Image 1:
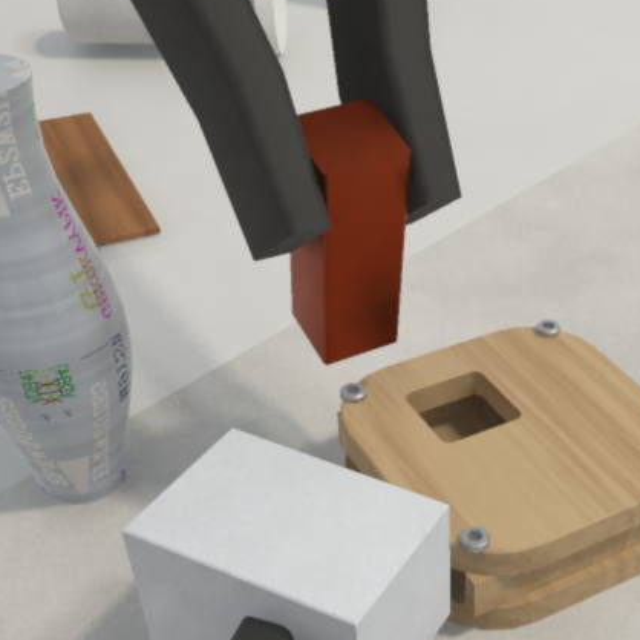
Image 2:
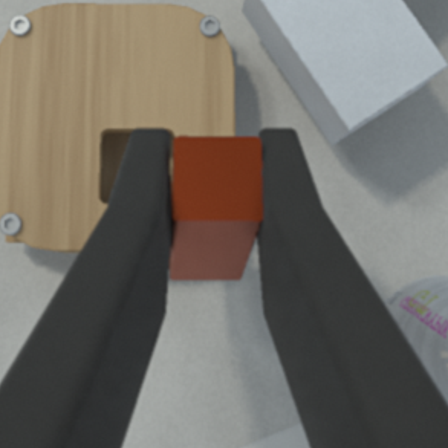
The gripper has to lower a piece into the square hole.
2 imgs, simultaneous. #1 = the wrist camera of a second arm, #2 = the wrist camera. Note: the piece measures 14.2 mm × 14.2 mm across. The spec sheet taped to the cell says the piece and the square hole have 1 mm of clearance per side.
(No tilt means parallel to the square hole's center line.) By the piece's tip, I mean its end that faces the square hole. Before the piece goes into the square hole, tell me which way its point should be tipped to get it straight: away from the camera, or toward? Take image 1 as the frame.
Toward
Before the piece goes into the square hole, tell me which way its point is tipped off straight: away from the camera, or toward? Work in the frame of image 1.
Away
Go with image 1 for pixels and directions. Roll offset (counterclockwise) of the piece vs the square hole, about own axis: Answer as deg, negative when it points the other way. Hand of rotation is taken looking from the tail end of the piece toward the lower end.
0
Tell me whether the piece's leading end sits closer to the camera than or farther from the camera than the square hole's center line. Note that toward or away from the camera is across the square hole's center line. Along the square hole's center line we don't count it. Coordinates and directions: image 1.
farther
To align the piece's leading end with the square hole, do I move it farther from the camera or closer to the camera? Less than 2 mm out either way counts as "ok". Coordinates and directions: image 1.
closer
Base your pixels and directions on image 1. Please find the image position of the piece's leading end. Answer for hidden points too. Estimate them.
x=344, y=326
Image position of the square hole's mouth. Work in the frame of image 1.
x=462, y=405
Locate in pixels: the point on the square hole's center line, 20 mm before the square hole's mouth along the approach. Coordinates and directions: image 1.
x=463, y=310
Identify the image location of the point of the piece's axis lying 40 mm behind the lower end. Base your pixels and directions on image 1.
x=347, y=137
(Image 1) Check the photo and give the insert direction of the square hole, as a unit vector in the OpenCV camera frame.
[-0.03, 0.76, 0.65]
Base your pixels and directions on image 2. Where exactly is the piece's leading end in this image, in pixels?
x=205, y=244
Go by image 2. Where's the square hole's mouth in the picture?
x=137, y=165
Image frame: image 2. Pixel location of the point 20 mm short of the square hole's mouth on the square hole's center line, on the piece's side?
x=132, y=154
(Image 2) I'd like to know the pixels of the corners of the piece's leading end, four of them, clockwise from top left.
x=169, y=209, x=240, y=209, x=242, y=280, x=169, y=280
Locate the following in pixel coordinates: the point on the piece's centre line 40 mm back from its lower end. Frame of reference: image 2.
x=218, y=178
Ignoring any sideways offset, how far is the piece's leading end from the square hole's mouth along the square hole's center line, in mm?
12 mm
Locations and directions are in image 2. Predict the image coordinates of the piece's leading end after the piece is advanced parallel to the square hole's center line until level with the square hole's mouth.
x=204, y=246
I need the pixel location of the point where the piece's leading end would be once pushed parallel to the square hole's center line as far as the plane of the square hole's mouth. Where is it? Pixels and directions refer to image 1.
x=348, y=380
